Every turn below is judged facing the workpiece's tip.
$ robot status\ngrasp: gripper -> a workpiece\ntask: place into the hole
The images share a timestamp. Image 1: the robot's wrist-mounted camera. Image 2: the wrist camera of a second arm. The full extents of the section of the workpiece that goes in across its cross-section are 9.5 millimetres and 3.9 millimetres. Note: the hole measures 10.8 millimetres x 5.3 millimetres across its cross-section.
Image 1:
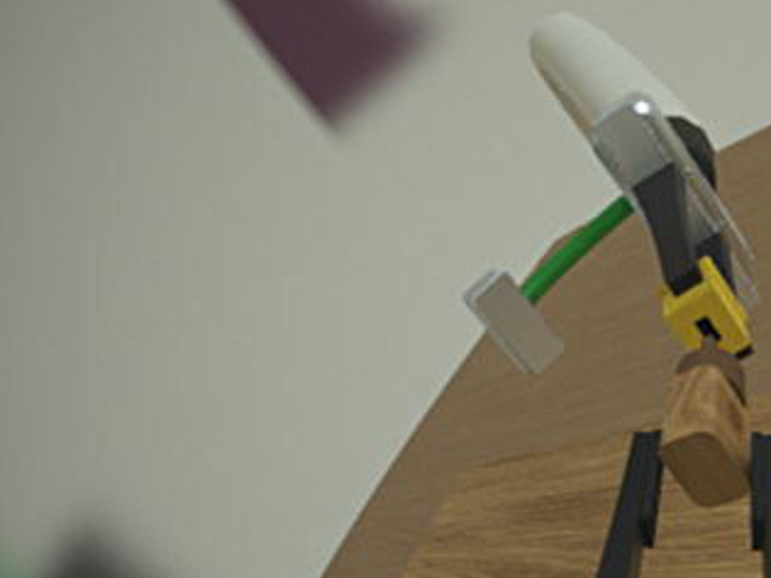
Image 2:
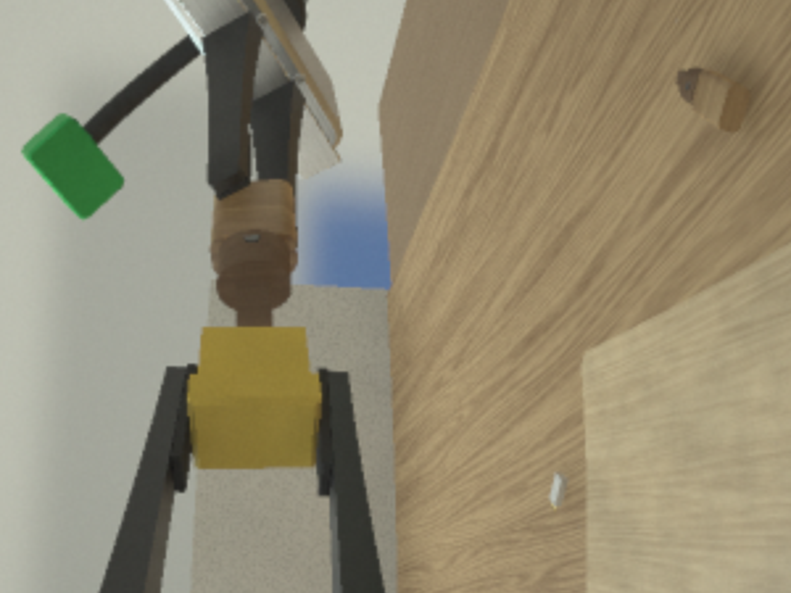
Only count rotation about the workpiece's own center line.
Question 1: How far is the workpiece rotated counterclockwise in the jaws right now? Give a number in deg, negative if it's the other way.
-27
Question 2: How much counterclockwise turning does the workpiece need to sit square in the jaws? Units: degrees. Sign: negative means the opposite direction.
27
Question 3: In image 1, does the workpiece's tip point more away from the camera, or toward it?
away
